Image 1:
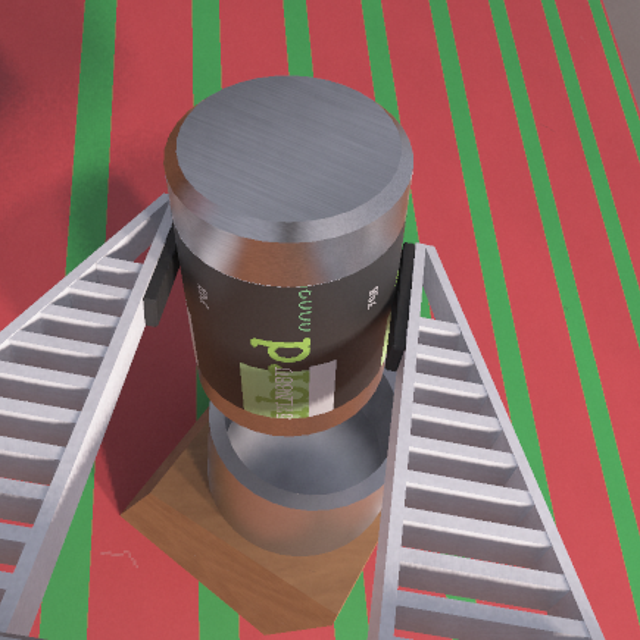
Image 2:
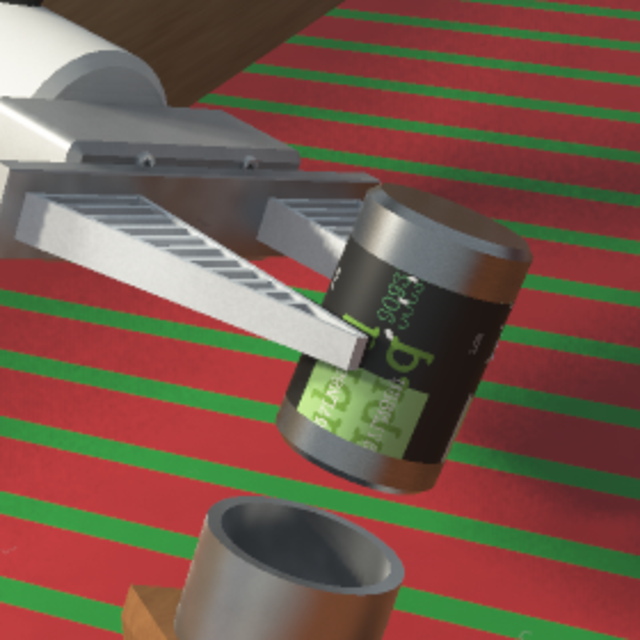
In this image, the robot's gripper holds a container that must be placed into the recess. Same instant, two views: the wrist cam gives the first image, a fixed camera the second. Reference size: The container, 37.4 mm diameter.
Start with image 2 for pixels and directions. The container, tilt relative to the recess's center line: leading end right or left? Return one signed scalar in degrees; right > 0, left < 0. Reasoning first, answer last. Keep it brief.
Leading end at [352, 459]
50 mm back along its center line: [441, 246]
If it were straight, that would be at [424, 243]
The difference has a component of 17.4 px right
At about 4.81 px/mm, that's 17.4 / 4.81 = 3.6 mm
Its tail end leans asin(3.6 / 50) = 4° that way, so its leading end points left
So: -4
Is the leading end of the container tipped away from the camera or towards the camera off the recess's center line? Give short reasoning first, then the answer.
If it were straight, the container would be seen about 70° from end-on
It's seen about 74° from end-on
Its tail end leans 74 - 70 = 4° away from the camera, so its leading end points towards the camera
So: Towards
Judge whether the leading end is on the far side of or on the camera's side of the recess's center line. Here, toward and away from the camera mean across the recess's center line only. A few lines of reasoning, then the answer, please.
Image 2: leading end at [352, 459], recess at [305, 543]
Image 1: leading end at [292, 357], recess at [313, 410]
Let g be the gap along the axis, d the offset away from image 2's camera, and s the offset to the right in image 2
s ≈ 3.7 mm
In image 2 it looks 20.5 mm out along the axis: 0.93 g + 0.38 d = 20.5
In image 1 it looks -6.4 mm across the axis (right is positive): -0.78 d - 0.63 s = -6.4
Solving: g = 19.9 mm, d = 5.2 mm
So: Far side
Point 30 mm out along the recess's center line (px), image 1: [330, 334]
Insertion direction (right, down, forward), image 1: [-0.18, 0.67, 0.72]
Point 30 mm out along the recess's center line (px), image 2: [347, 419]
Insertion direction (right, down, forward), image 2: [-0.29, 0.88, 0.37]
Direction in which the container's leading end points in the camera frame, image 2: [-0.36, 0.88, 0.30]
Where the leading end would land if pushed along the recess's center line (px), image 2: [324, 540]
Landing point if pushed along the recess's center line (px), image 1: [283, 405]
